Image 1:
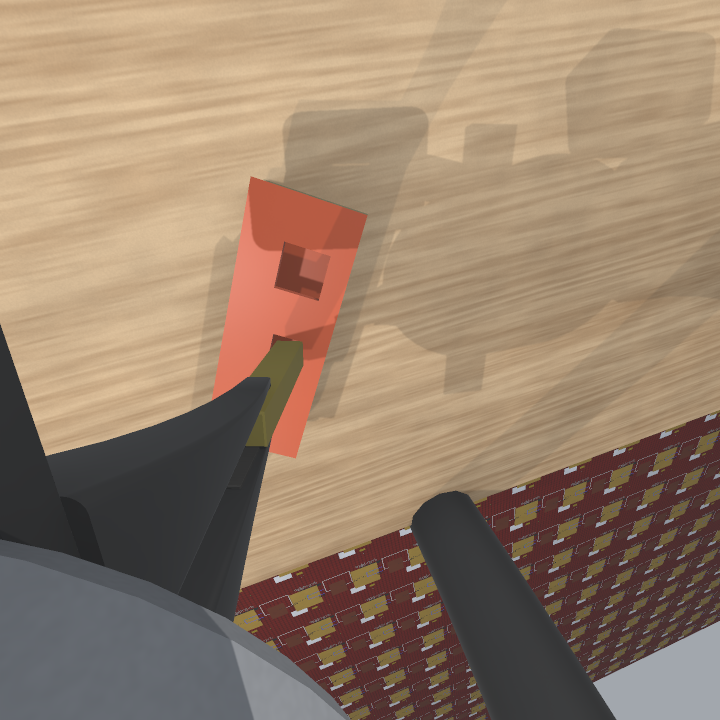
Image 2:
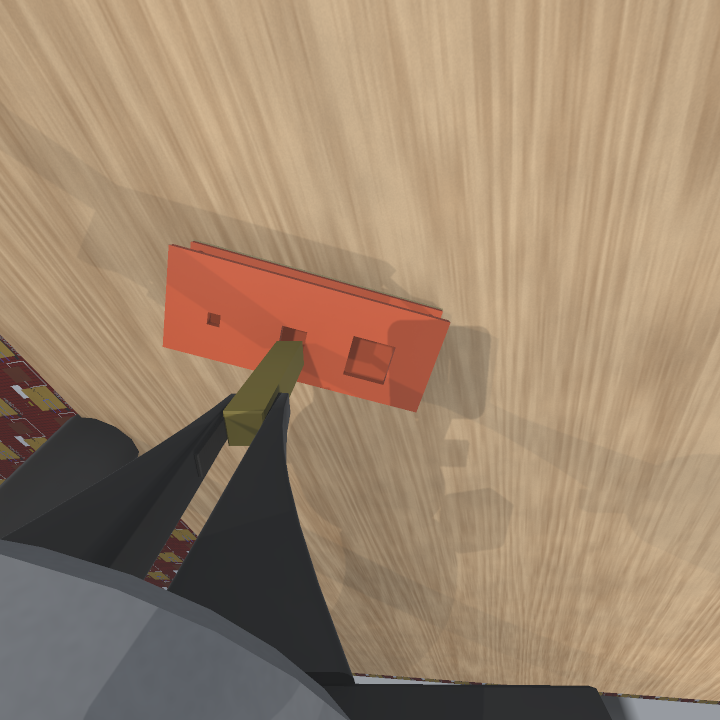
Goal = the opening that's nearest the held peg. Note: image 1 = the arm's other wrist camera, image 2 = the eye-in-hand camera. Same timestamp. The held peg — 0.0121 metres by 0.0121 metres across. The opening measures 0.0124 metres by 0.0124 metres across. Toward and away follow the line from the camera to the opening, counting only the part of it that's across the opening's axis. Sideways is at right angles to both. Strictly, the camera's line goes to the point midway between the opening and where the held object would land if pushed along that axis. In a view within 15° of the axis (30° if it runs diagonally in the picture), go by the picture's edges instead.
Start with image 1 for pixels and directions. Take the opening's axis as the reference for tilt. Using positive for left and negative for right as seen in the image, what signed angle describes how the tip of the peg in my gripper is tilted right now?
-2°

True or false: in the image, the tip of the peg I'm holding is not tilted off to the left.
True

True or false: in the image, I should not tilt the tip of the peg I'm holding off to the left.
False

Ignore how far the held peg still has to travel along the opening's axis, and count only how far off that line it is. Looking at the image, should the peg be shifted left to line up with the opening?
Yes

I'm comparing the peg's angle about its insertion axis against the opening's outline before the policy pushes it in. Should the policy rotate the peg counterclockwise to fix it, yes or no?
No.

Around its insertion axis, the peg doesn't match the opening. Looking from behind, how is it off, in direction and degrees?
Counter-clockwise by 16°

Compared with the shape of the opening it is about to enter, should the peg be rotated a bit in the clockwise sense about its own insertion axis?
Yes
